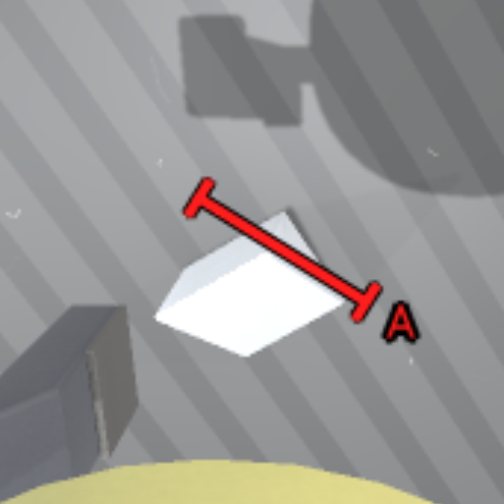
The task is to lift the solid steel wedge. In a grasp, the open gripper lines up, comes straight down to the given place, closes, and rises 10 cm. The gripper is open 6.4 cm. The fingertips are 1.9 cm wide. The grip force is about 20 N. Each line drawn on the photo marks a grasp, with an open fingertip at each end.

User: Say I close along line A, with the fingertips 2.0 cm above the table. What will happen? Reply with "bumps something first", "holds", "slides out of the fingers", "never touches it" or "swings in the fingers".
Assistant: swings in the fingers
